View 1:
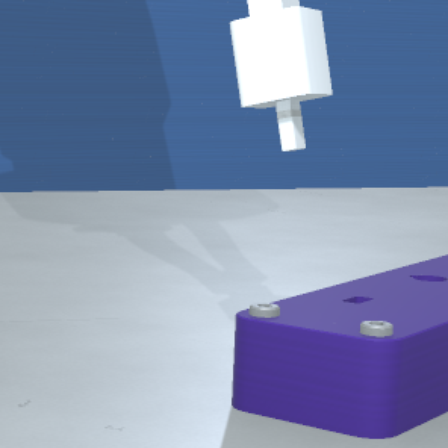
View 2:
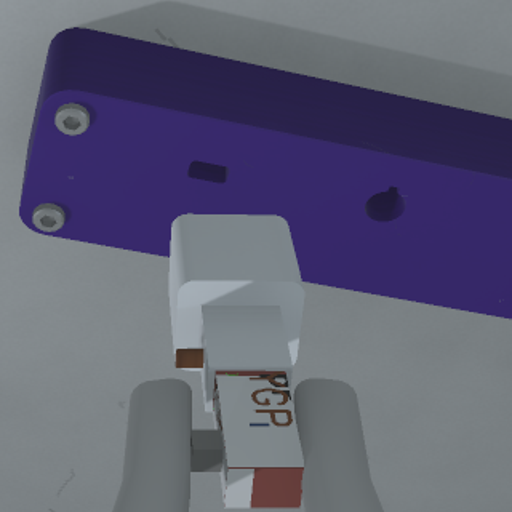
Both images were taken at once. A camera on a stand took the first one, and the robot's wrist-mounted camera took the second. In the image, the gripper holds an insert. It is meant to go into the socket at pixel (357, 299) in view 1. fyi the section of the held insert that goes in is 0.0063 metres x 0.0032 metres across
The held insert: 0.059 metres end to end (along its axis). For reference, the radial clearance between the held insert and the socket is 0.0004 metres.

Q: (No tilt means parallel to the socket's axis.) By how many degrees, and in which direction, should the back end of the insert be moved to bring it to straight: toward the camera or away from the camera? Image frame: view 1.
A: 6.4°, toward the camera
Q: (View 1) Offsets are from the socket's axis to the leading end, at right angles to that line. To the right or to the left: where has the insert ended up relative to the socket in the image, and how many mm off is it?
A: To the left, 14.6 mm
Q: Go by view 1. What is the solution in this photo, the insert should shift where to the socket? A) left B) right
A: B
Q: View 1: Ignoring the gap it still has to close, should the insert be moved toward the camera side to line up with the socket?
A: Yes
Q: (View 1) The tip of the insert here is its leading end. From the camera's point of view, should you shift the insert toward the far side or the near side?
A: The near side
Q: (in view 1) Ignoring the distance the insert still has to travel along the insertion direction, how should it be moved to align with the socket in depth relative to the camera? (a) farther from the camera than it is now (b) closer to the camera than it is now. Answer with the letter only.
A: b
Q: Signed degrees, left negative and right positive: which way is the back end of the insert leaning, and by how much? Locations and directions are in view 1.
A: -11.0°
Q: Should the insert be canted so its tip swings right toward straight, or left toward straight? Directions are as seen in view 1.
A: Left
